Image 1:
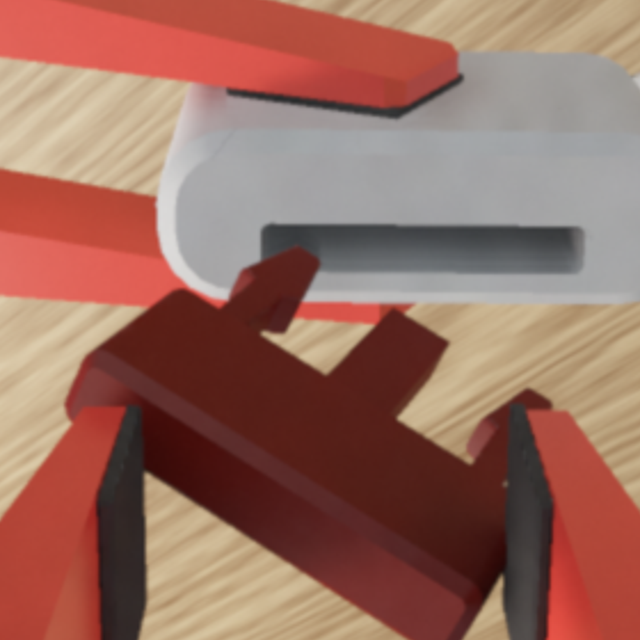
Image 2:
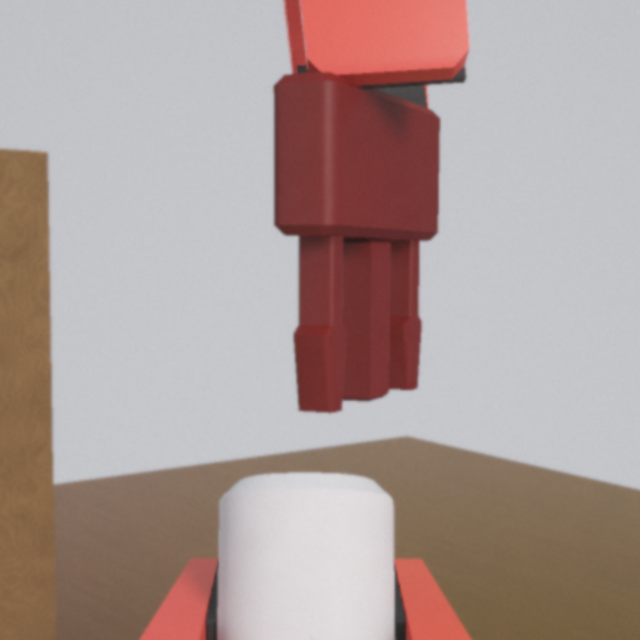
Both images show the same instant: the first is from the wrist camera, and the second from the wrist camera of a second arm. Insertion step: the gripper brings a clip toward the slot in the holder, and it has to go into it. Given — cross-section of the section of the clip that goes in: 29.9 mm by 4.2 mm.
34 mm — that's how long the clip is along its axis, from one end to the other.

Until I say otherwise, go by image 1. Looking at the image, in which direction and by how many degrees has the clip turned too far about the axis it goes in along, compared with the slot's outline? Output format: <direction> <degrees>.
clockwise 25.0

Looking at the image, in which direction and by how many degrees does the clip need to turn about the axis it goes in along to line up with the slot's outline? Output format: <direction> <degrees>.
counterclockwise 25.0

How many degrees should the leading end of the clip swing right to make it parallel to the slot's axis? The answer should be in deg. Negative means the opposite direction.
-20.7

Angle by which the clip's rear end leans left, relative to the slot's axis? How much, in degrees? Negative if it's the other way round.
+20.7

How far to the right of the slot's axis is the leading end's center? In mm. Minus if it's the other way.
-2

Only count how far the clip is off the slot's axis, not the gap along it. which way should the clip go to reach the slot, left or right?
right

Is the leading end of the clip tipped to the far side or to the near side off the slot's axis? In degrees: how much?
far side, 3.3°

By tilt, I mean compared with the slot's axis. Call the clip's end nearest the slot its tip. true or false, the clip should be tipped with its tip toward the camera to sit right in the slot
true

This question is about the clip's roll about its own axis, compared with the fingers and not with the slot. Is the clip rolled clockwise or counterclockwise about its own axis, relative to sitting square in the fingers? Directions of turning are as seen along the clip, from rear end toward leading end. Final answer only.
clockwise

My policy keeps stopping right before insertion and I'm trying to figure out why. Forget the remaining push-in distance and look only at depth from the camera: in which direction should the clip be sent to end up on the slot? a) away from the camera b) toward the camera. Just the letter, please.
b

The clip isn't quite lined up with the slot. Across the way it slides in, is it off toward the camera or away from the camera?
away

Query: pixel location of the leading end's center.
[413, 340]

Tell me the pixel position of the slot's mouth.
[423, 249]

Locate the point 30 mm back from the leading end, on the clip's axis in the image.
[283, 484]

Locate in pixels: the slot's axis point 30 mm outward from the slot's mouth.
[441, 377]

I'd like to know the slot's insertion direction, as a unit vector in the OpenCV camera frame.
[-0.02, -0.37, 0.93]

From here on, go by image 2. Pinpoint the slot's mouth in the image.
[328, 510]

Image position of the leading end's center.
[363, 398]

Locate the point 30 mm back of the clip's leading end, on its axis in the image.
[365, 131]

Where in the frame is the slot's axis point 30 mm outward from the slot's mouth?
[328, 262]

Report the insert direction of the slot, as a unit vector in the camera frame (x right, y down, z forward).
[0.00, 0.98, -0.20]

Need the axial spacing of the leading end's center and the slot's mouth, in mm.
13 mm

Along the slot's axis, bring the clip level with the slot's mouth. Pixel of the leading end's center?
[363, 508]

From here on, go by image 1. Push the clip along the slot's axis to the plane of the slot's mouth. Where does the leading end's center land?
[407, 288]

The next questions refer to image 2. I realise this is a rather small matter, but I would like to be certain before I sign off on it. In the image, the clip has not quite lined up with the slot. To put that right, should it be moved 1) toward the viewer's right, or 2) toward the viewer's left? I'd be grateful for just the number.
2
